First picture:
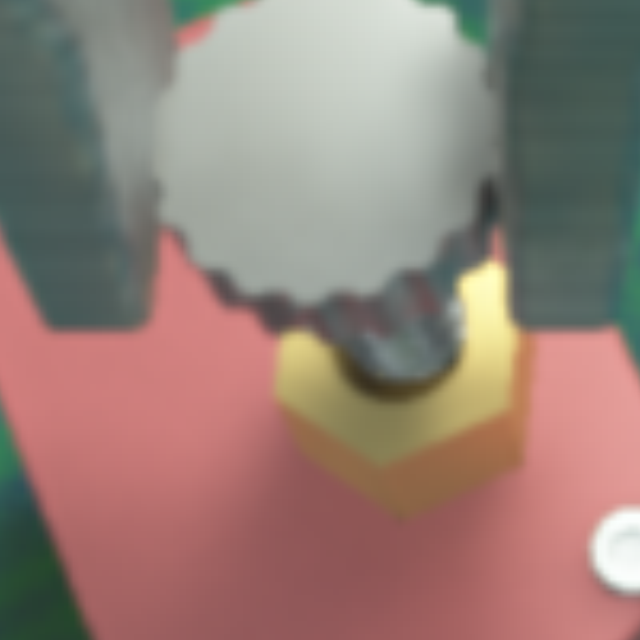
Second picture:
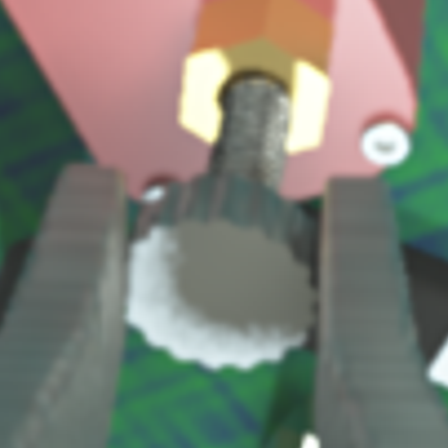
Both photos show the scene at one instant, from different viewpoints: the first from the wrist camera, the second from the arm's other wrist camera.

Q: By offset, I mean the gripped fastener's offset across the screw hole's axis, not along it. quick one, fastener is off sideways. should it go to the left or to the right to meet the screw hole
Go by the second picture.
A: to the left

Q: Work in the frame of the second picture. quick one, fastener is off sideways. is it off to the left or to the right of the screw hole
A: to the right

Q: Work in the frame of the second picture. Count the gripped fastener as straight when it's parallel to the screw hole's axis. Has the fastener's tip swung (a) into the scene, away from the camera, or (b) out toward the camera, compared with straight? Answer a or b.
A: b

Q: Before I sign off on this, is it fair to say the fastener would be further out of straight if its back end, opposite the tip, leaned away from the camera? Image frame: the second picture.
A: Yes

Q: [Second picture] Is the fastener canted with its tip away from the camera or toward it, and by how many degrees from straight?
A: Tip toward the camera, 2°
